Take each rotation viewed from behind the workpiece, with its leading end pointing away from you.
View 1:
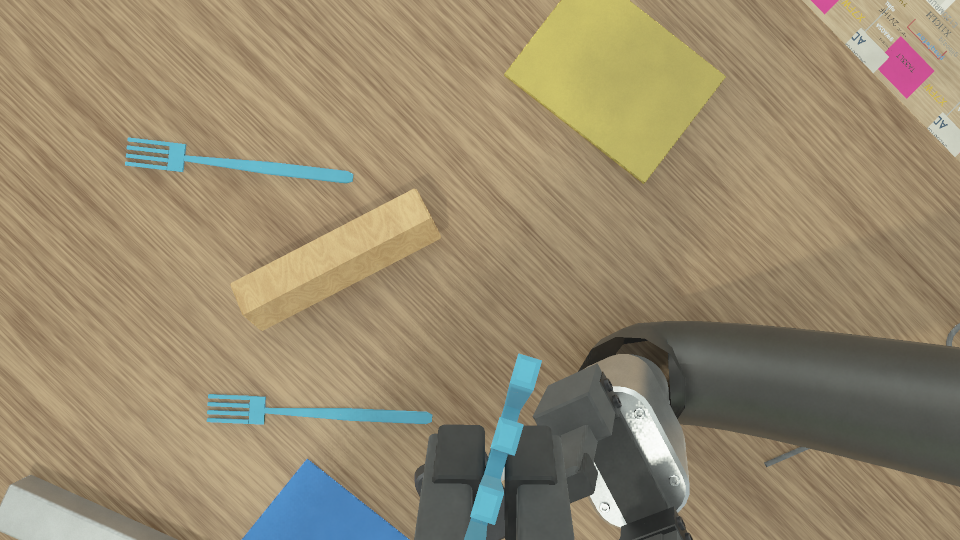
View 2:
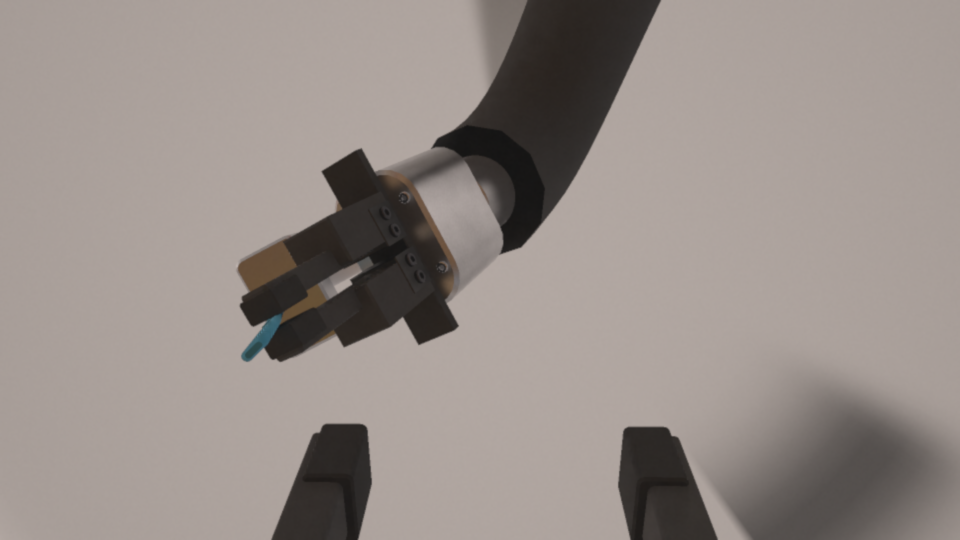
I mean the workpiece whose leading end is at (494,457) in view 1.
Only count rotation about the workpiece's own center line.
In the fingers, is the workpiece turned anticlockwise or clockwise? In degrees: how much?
17° clockwise
